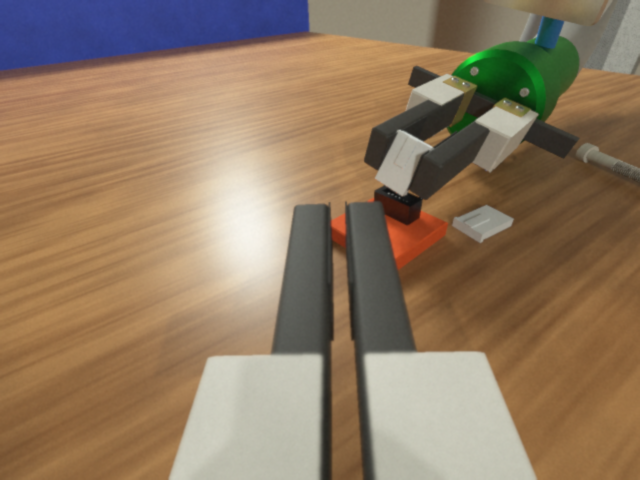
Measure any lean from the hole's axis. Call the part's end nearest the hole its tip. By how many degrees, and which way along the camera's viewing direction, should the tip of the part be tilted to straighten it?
13° away from the camera

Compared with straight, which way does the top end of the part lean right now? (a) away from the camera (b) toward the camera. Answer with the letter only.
a

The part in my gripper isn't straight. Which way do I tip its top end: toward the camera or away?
Toward the camera.

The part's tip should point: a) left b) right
b

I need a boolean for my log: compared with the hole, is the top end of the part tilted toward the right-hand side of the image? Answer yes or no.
yes

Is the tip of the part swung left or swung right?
It's swung left.

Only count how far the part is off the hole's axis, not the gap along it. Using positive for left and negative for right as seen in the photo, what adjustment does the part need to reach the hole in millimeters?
-4.6 mm

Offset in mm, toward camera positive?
5.4 mm

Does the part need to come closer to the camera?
No.

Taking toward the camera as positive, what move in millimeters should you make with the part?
-5.4 mm
